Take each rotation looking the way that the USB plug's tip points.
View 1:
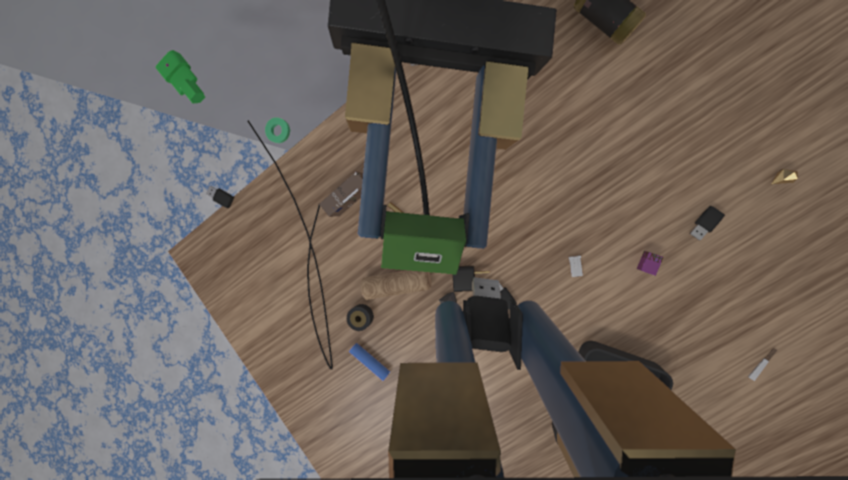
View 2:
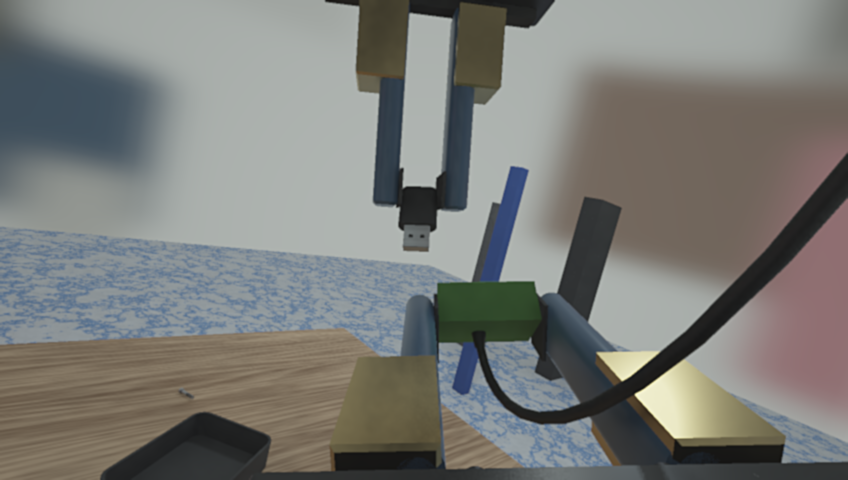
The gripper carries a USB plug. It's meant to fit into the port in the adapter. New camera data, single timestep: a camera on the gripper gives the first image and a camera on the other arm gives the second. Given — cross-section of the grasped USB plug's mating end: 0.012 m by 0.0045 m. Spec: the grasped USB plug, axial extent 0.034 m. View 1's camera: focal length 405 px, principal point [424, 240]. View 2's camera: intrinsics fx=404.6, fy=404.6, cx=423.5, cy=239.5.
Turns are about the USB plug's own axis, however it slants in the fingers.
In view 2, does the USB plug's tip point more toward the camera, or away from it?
Toward
